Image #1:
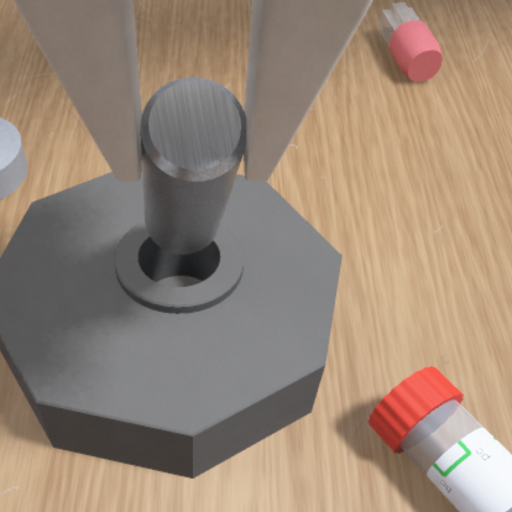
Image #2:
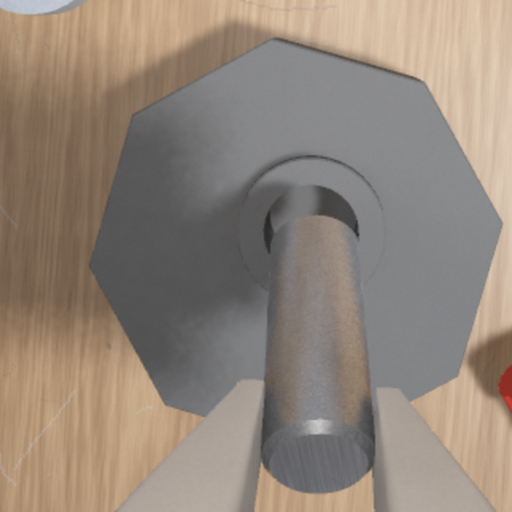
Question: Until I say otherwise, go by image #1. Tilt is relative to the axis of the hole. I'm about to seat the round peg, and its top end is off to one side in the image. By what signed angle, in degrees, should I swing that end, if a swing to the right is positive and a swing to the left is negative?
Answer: -3°
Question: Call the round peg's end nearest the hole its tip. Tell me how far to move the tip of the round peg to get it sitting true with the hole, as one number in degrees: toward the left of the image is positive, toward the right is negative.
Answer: -3°
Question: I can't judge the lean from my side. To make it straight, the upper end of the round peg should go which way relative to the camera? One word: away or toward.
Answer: away
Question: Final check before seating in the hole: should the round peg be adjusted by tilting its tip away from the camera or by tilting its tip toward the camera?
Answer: It should be adjusted by tilting its tip 29° toward the camera.
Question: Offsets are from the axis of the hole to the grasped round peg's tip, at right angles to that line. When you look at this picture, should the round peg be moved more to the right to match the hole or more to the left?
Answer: left
